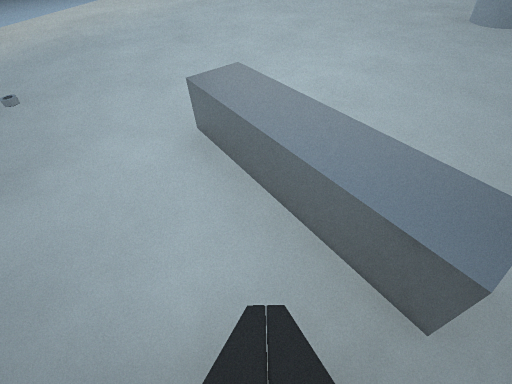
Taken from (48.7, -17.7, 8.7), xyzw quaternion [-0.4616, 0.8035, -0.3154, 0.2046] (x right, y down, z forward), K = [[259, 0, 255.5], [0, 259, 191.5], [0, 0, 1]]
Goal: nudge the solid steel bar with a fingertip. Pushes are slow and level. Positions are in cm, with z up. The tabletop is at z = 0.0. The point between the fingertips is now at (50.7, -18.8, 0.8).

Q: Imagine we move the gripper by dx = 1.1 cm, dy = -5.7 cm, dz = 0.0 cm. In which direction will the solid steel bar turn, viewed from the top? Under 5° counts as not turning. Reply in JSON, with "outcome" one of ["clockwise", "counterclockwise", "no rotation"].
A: {"outcome": "counterclockwise"}
